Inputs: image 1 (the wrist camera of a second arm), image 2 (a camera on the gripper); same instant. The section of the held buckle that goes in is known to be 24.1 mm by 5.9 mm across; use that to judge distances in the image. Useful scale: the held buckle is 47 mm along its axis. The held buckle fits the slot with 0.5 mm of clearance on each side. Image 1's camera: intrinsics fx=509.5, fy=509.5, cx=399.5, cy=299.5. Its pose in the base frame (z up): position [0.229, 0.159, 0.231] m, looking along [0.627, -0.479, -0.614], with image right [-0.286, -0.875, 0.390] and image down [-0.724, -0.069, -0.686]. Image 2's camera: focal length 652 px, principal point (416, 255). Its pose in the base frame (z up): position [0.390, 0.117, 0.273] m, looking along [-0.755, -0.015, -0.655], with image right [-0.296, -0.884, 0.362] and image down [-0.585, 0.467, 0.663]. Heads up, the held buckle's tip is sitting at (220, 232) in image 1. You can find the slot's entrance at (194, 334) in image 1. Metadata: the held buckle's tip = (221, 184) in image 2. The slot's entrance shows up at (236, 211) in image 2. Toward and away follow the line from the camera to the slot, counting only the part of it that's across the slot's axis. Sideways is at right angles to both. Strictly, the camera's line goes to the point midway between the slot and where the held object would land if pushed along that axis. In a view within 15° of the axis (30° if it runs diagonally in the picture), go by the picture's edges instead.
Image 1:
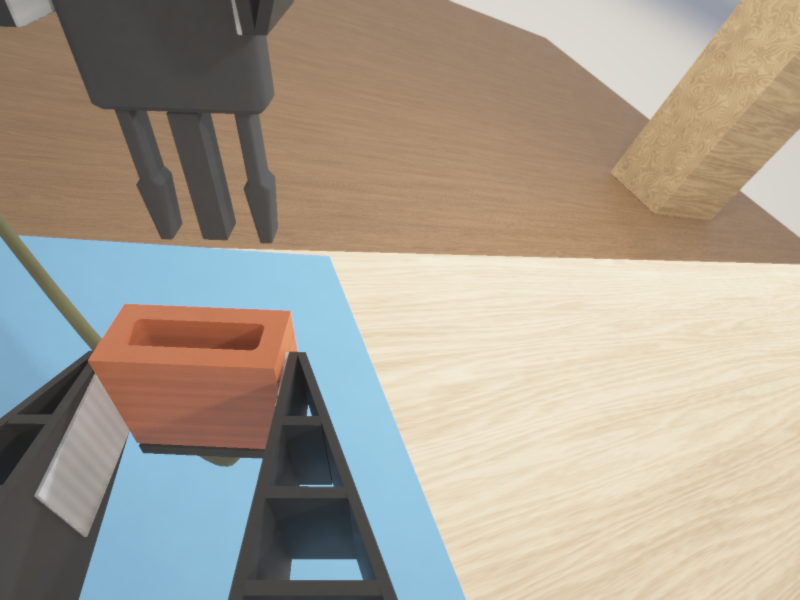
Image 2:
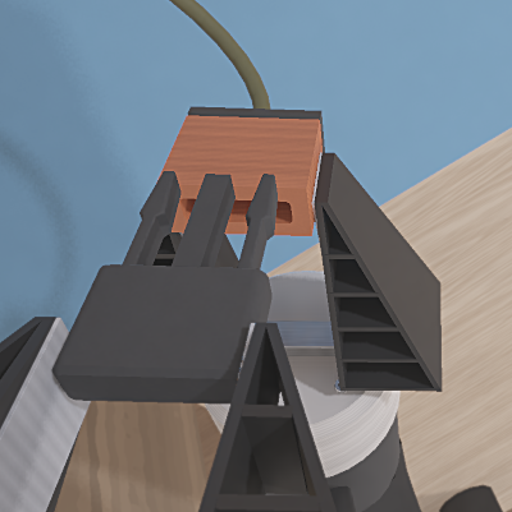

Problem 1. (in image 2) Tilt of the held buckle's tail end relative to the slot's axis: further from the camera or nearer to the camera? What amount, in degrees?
0 degrees

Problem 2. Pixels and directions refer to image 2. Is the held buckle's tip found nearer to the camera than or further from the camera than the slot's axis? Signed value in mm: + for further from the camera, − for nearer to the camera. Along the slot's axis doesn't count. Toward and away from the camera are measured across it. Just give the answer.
-16.8

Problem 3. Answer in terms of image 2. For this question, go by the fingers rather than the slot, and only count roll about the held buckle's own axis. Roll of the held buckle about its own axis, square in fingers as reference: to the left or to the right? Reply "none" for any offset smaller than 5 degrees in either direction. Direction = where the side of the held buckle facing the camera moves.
none

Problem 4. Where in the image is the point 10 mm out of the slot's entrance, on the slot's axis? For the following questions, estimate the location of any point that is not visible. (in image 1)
(180, 294)

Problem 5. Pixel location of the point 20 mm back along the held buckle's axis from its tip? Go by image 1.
(195, 135)

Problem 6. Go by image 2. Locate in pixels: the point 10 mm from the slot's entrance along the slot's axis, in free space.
(227, 242)

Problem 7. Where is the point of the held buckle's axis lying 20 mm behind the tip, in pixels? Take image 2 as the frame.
(196, 256)

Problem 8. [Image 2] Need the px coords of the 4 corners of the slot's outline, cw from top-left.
(178, 198), (290, 201), (293, 223), (185, 220)

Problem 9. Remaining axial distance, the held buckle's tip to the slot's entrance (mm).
11.0 mm

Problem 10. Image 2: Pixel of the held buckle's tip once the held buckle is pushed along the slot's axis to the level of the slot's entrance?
(232, 150)

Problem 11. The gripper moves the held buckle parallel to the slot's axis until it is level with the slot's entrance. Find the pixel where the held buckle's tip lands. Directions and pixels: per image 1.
(231, 275)

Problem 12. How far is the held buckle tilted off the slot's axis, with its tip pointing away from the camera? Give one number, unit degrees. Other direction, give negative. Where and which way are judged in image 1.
0
